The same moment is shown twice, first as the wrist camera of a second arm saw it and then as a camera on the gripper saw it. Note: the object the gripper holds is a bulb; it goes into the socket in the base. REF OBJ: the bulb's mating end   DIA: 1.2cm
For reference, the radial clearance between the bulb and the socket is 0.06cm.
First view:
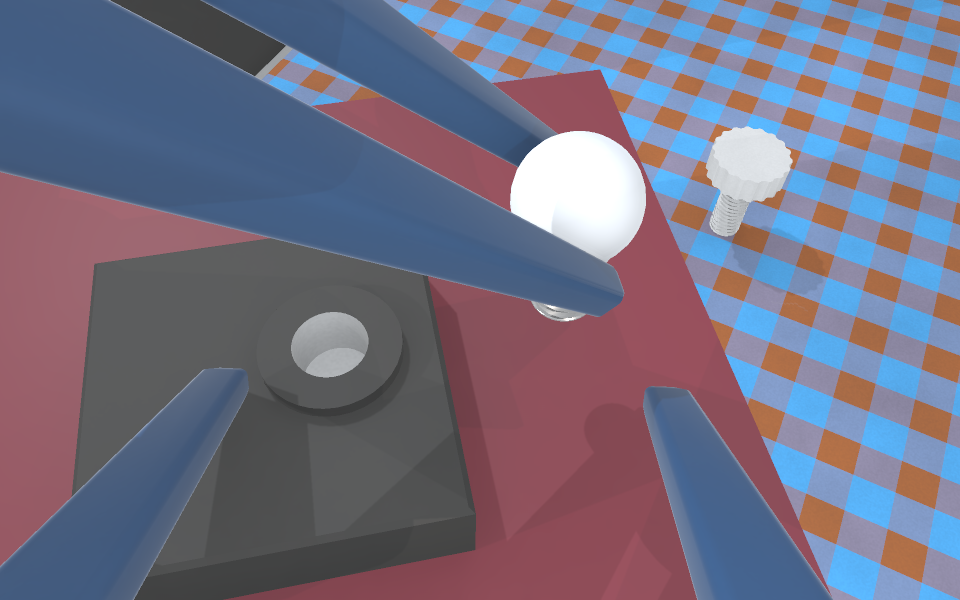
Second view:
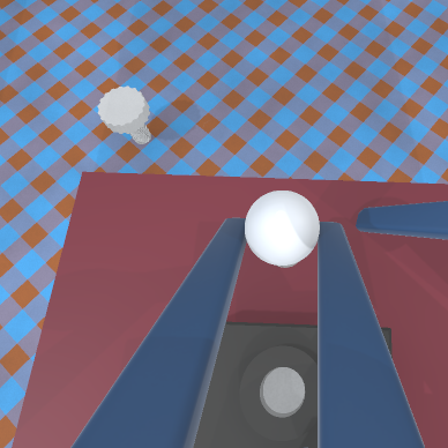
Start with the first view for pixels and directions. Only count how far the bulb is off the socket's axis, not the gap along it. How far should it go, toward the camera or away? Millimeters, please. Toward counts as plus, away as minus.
+6.9 mm

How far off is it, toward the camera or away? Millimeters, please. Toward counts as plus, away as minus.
-6.9 mm

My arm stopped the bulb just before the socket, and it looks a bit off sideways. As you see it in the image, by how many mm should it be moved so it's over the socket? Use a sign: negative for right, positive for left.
+40.7 mm
